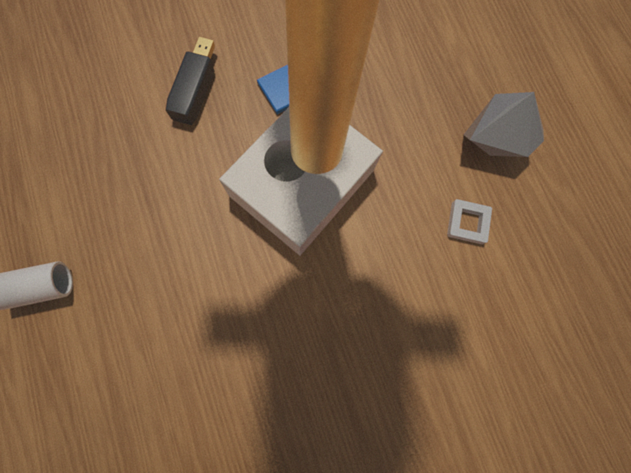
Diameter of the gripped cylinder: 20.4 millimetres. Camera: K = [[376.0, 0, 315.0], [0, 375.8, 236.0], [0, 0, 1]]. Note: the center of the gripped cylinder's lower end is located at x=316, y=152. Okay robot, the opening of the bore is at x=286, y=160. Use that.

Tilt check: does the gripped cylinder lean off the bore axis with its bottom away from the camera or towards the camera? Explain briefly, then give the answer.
Bottom at x=316, y=152
50 mm back along its center line: x=325, y=63
If it were straight, that would be at x=323, y=72
The difference has a component of 9.6 px away from the camera
At about 3.29 px/mm, that's 9.6 / 3.29 = 2.9 mm
Its tail end leans asin(2.9 / 50) = 3° that way, so its bottom points towards the camera
Answer: Towards
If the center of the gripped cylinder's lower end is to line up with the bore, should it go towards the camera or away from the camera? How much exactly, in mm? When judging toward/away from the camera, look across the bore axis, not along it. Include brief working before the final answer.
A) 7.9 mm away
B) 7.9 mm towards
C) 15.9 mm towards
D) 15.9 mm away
Bottom at x=316, y=152, bore at x=286, y=160
Gap along the axis ≈ 25.9 mm
Pushed straight in, it lands at x=314, y=176
Its miss has a component of 15.9 px towards the camera
Scale that way ≈ 2.01 px/mm
Offset = 15.9 / 2.01 = 7.9 mm
Answer: A
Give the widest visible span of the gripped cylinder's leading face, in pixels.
41
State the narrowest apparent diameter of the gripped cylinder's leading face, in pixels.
37
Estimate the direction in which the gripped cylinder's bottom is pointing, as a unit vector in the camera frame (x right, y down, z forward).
[-0.04, 0.27, 0.96]
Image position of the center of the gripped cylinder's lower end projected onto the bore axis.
x=283, y=134
